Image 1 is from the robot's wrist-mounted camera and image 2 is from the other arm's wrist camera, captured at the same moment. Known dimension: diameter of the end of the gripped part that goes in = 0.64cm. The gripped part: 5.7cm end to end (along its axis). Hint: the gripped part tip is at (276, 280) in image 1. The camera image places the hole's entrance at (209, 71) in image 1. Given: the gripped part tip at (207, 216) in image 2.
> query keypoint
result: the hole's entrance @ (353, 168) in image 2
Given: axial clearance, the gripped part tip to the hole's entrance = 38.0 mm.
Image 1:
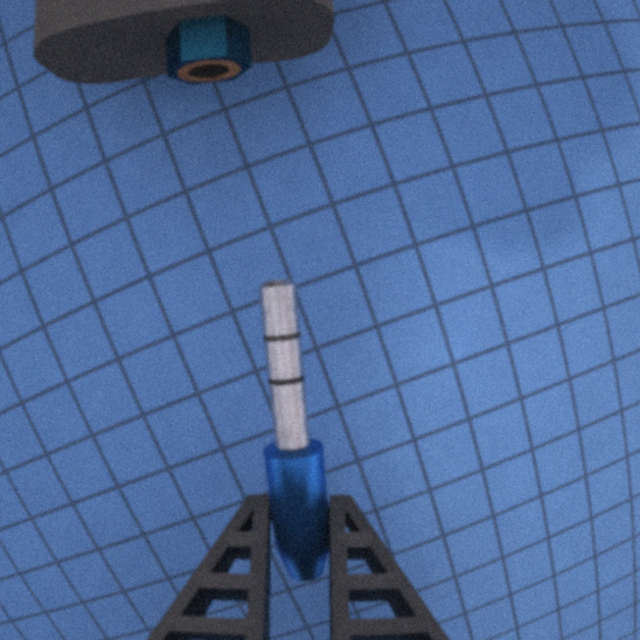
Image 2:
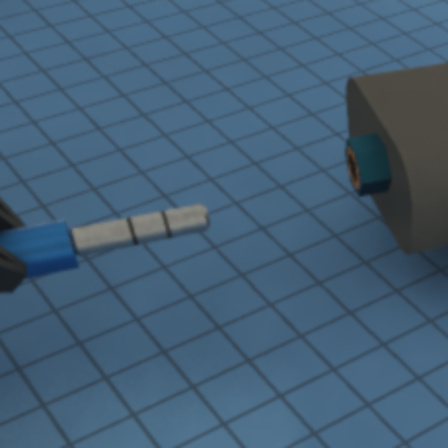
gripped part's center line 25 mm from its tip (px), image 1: (290, 421)
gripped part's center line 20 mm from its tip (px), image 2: (118, 234)
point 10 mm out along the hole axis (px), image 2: (314, 175)
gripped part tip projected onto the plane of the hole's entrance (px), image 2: (364, 186)
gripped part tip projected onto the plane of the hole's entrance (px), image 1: (261, 65)
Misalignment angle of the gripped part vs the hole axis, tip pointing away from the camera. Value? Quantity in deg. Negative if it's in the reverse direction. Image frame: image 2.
1
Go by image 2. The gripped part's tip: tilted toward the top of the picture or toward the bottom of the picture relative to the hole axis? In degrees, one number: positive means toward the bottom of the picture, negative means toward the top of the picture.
-1
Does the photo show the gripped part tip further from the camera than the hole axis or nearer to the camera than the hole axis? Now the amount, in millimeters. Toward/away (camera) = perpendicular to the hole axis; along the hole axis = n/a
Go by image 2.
nearer, 7.6 mm
